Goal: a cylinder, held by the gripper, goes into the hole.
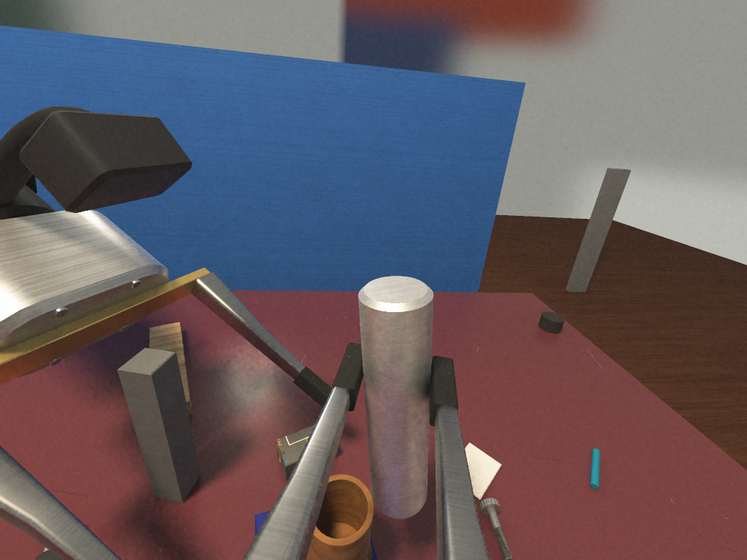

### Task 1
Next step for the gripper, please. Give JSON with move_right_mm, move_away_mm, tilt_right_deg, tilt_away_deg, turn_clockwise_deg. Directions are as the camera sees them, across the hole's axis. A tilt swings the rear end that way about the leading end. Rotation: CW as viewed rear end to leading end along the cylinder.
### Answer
{"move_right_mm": -26.6, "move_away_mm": -5.3, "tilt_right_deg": 7, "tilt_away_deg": -1, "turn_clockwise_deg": 0}
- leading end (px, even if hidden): [398, 491]
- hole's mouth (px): [340, 506]
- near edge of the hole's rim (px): [334, 538]
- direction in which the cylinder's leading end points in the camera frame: [0.04, 0.92, 0.38]
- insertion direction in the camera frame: [-0.07, 0.91, 0.40]
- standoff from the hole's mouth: 9.0 mm
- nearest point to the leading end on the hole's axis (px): [340, 494]
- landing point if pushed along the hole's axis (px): [396, 503]
